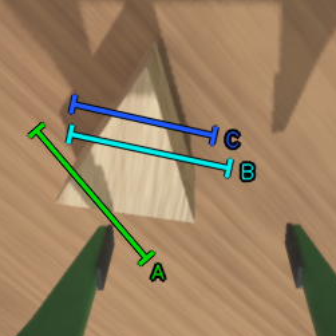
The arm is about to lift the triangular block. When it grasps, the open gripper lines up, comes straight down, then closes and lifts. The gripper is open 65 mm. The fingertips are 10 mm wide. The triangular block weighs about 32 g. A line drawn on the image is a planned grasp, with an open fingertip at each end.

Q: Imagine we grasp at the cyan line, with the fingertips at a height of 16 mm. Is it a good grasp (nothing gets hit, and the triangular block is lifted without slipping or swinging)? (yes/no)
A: yes
